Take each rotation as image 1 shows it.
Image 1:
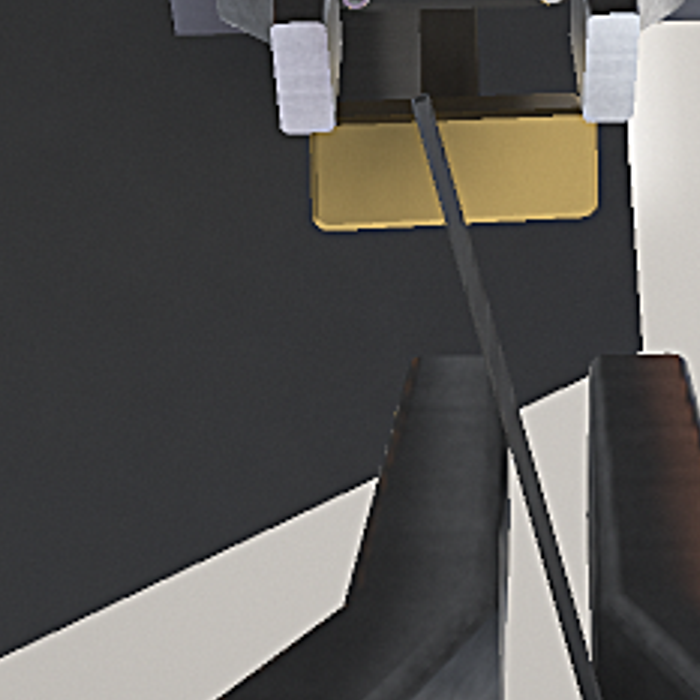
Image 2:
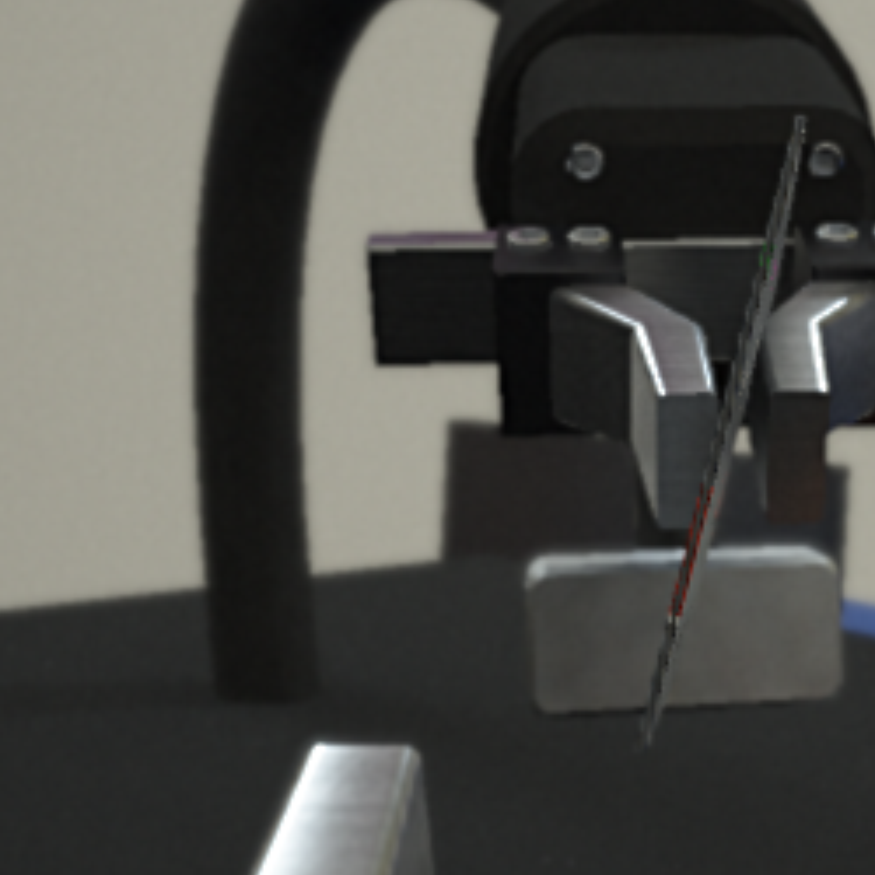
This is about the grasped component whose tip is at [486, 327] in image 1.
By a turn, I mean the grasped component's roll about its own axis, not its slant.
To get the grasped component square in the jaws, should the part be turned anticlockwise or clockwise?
clockwise

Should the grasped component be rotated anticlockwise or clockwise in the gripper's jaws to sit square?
clockwise
